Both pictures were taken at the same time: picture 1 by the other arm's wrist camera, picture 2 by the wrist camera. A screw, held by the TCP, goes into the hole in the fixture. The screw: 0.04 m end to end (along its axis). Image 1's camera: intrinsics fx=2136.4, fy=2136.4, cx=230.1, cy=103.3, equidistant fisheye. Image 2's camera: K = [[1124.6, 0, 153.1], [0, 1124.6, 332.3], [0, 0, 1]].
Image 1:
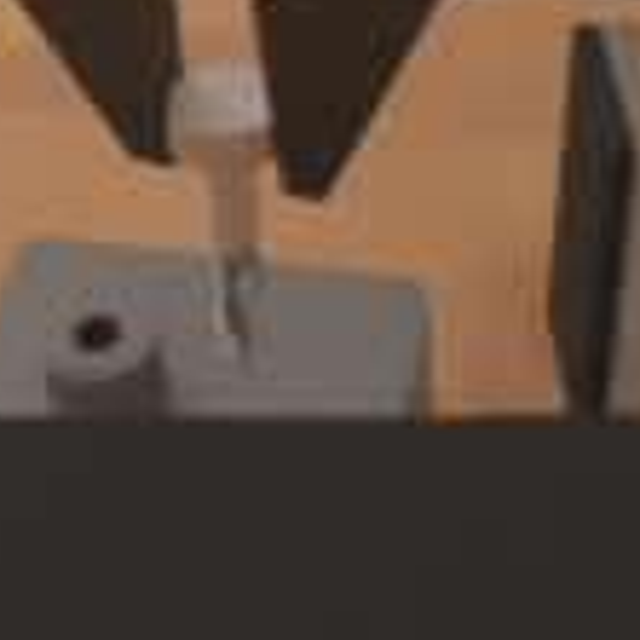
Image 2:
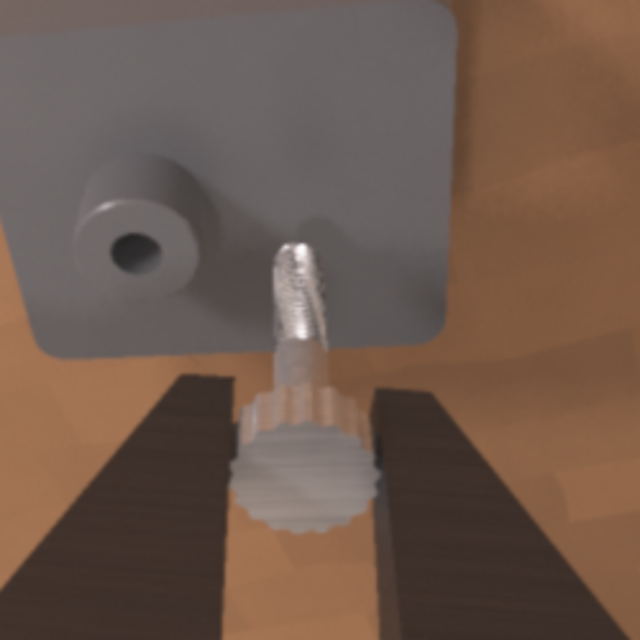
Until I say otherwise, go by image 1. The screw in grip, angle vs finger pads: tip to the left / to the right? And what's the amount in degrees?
0.3° right

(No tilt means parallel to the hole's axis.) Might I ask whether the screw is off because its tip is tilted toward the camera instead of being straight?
Yes

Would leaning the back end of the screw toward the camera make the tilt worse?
No

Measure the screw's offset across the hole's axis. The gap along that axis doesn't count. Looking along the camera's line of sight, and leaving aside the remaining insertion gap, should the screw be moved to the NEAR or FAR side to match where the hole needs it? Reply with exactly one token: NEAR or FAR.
FAR

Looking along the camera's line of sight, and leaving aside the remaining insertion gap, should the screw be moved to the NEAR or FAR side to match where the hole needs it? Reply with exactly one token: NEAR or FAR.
FAR
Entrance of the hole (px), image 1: (96, 333)
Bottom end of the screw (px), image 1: (242, 354)
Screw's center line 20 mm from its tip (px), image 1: (235, 233)
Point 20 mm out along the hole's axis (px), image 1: (74, 227)
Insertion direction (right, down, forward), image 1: [0.09, 0.74, 0.67]
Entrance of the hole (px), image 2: (136, 254)
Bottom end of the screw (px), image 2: (298, 262)
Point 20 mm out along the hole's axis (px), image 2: (118, 361)
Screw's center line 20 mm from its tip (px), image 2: (300, 356)
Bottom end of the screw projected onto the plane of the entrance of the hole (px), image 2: (298, 255)
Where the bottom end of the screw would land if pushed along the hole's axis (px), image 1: (243, 362)
